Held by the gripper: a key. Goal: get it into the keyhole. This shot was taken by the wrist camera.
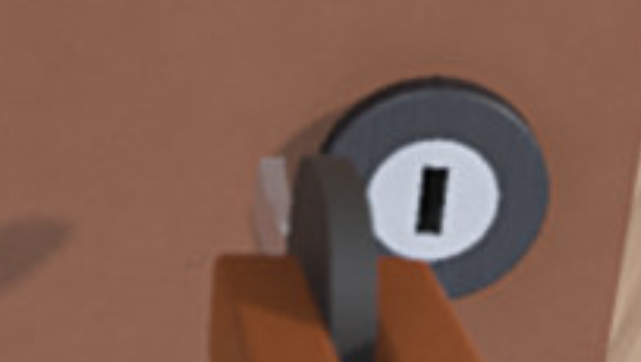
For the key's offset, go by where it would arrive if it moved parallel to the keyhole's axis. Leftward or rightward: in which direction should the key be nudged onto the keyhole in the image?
Rightward
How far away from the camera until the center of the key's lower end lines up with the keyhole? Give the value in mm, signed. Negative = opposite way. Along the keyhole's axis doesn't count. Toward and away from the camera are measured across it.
+10.3
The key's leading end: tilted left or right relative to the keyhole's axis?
Left
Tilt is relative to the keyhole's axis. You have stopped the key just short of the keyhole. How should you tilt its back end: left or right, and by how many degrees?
Left, 4.0°
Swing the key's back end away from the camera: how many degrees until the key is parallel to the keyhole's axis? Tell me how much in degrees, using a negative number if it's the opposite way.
+5.2
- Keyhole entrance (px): (432, 200)
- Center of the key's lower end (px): (266, 181)
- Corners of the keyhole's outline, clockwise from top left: (422, 165), (450, 166), (441, 235), (414, 234)
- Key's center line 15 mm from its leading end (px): (285, 230)
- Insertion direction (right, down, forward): [0.05, -0.44, 0.89]
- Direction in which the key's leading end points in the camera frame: [0.01, -0.35, 0.94]
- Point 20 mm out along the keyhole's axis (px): (462, 287)
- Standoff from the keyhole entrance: 8.6 mm
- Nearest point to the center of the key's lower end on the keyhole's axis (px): (444, 236)
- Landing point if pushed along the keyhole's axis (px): (261, 148)
